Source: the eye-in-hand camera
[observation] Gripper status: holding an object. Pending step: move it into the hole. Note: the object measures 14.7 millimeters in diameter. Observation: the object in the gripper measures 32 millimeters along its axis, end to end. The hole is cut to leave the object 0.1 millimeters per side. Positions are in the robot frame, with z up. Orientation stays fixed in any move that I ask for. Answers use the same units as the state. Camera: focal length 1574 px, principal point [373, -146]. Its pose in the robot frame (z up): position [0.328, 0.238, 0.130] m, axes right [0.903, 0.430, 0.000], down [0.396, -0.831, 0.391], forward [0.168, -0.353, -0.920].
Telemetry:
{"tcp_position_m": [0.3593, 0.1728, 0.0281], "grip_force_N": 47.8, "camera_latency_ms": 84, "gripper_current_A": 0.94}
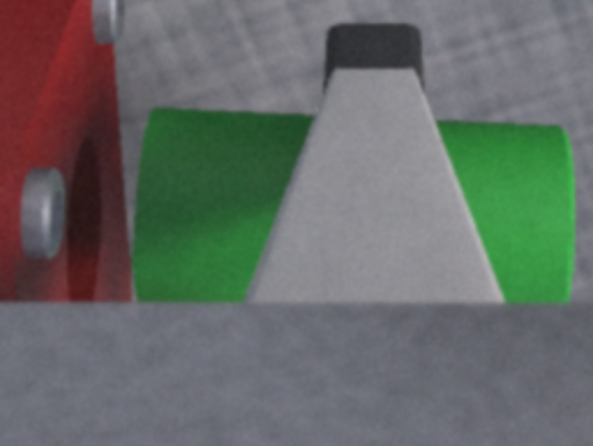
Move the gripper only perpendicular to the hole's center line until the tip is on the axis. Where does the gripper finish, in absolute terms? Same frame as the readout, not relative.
[0.3616, 0.1680, 0.0243]
